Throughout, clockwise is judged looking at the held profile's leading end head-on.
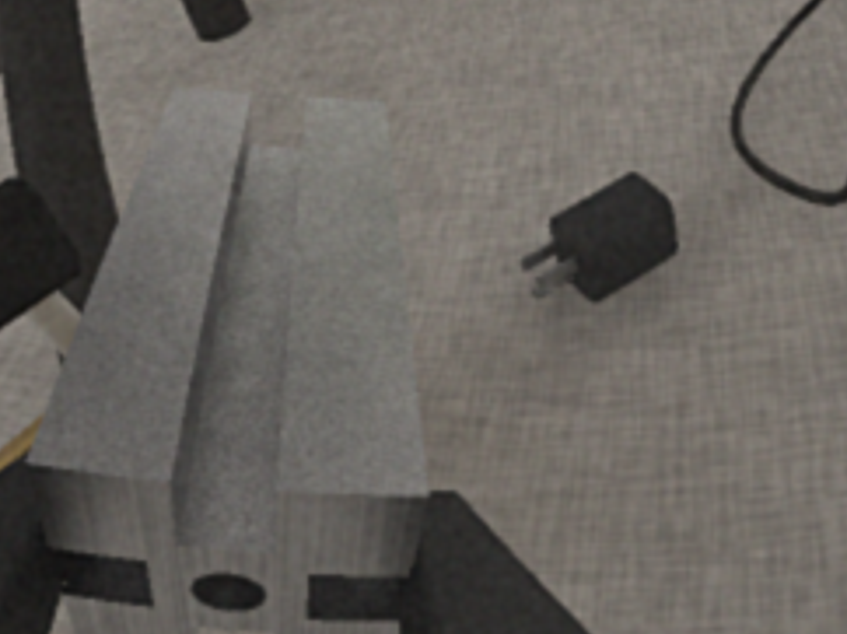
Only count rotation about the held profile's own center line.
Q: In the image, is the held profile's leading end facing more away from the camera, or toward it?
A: Away
